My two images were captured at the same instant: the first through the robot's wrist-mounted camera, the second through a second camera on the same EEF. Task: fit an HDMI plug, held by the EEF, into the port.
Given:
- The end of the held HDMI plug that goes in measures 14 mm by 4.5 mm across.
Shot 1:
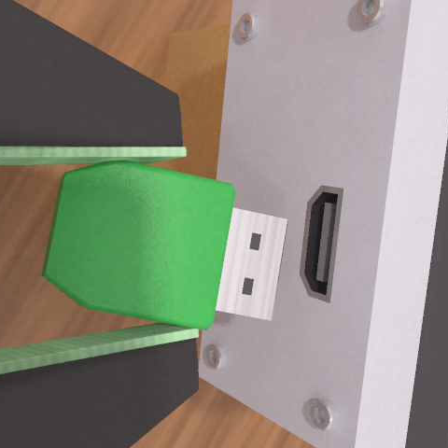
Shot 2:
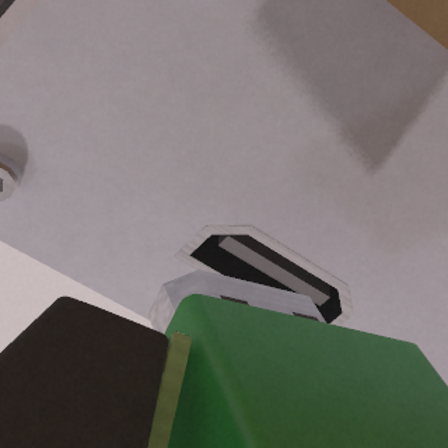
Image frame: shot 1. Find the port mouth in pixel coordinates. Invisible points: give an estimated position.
(319, 242)
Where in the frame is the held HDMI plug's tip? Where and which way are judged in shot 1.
(274, 269)
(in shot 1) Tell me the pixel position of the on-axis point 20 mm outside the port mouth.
(203, 244)
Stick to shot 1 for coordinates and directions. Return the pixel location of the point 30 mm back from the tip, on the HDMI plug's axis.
(63, 227)
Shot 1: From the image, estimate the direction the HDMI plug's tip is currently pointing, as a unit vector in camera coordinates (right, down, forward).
[0.97, 0.20, 0.16]
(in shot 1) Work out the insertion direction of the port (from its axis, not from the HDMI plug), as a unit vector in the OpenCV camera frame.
[0.88, 0.00, 0.47]
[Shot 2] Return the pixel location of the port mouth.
(275, 278)
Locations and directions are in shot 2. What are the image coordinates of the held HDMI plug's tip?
(242, 306)
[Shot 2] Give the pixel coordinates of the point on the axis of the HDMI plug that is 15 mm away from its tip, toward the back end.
(308, 428)
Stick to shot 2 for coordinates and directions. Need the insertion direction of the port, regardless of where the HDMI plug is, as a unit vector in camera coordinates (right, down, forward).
[-0.11, -0.56, 0.82]
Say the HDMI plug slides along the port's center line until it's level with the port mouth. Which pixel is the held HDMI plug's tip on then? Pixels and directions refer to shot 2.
(246, 247)
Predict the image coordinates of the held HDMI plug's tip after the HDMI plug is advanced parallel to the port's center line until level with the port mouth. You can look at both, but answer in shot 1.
(310, 268)
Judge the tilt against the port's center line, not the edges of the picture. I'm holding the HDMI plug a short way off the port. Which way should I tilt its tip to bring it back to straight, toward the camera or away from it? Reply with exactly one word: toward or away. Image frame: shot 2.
toward
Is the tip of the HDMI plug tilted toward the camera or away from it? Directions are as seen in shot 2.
away
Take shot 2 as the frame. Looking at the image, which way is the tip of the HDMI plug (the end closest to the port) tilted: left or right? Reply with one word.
left
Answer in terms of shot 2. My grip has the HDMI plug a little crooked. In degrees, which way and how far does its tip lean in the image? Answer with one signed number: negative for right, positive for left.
19°
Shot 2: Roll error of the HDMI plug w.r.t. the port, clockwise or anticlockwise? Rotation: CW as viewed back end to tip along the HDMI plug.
Anticlockwise
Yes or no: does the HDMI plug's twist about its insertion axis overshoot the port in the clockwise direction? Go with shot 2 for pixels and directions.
No
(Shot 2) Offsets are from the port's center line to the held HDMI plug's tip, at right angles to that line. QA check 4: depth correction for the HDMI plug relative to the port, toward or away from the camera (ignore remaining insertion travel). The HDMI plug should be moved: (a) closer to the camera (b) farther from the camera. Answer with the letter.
b
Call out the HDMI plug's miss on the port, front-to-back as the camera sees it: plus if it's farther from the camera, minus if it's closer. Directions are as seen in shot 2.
-3.4 mm
